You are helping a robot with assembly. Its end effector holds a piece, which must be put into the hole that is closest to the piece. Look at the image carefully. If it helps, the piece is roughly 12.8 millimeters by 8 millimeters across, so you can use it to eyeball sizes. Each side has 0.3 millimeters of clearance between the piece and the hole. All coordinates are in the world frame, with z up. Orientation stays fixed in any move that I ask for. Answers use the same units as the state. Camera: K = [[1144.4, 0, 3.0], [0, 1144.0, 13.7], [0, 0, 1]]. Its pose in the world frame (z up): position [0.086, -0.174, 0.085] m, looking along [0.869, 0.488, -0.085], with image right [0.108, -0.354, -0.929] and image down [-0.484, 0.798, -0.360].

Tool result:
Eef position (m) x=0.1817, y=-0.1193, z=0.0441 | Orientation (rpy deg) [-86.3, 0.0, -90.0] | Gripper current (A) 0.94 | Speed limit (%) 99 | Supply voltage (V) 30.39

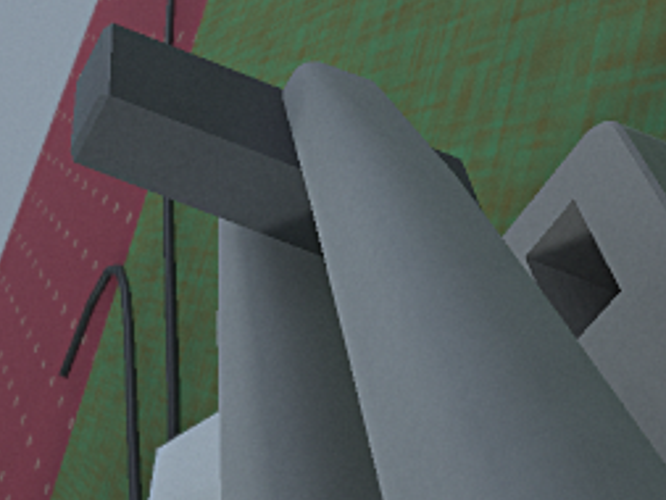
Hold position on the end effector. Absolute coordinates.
x=0.1817, y=-0.1193, z=0.0441
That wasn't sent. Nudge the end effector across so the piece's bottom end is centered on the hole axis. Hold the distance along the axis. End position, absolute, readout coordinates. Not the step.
x=0.1817, y=-0.1194, z=0.0441
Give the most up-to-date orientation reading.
[-86.3, 0.0, -90.0]
